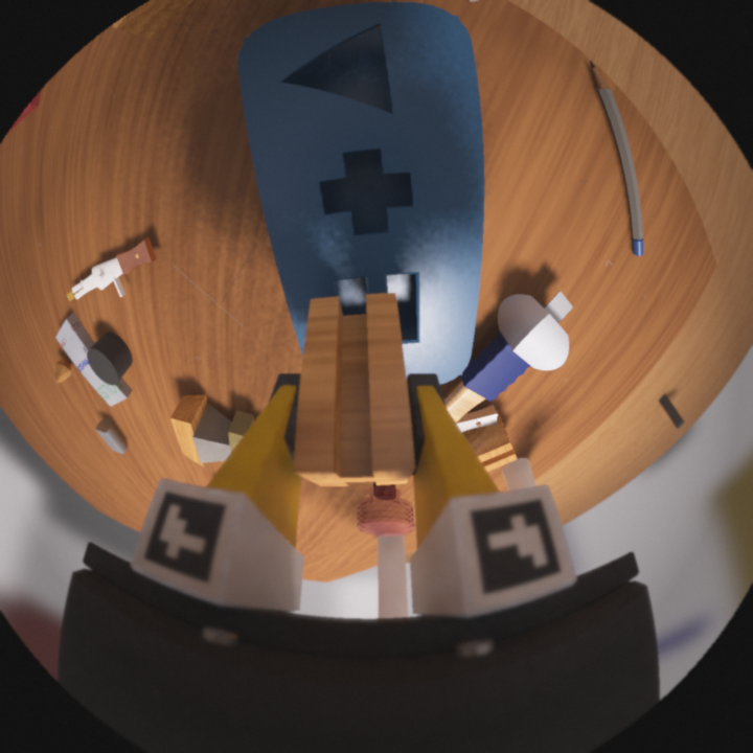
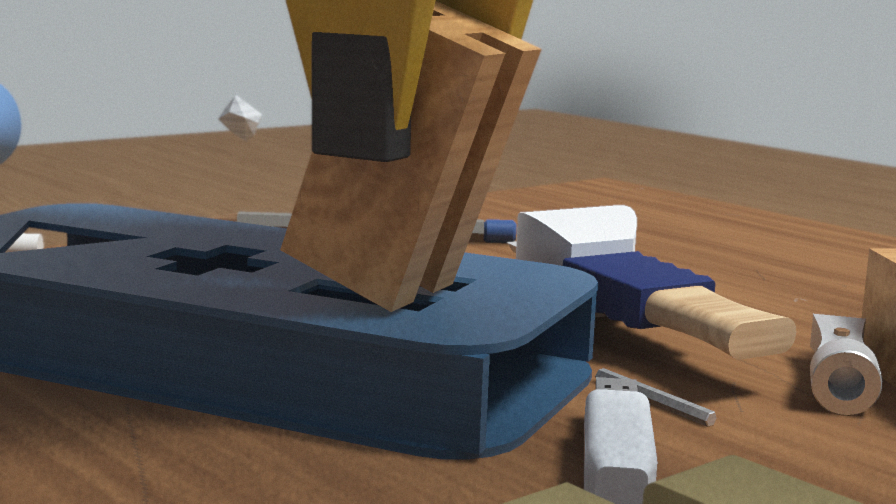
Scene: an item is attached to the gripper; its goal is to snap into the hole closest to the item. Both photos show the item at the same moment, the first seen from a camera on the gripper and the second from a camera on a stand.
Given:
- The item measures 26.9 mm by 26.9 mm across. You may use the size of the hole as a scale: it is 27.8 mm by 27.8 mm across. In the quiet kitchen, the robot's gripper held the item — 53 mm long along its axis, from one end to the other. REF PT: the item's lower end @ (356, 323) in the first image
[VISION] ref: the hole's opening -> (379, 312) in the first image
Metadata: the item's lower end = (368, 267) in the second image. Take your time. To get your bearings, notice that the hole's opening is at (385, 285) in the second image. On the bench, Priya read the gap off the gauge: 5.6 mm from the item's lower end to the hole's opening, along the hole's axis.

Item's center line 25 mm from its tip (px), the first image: (357, 386)
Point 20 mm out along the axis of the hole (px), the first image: (381, 343)
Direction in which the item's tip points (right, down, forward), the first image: [-0.03, -0.87, 0.49]
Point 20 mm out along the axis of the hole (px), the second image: (387, 191)
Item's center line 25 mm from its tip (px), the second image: (407, 156)
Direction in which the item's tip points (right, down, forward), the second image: [-0.33, 0.88, 0.35]
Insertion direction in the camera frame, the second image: [-0.04, 0.97, 0.23]
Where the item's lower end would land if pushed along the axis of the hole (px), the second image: (368, 293)
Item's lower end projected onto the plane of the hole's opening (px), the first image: (357, 315)
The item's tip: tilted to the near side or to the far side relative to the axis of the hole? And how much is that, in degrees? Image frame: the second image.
9° to the far side
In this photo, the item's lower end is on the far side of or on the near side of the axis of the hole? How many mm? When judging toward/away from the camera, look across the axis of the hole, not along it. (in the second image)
8 mm to the near side
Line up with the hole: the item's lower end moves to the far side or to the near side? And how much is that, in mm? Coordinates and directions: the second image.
8 mm to the far side
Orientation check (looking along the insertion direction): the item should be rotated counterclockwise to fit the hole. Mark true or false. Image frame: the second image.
True
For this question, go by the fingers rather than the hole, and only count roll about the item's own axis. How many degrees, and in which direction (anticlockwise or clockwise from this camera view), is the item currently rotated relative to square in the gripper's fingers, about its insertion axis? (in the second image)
3°, anticlockwise
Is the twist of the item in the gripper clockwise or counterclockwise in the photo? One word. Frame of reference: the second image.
counterclockwise
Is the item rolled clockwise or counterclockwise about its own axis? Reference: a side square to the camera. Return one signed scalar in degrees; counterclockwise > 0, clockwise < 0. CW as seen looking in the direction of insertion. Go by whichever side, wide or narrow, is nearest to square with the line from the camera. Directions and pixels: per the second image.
-24
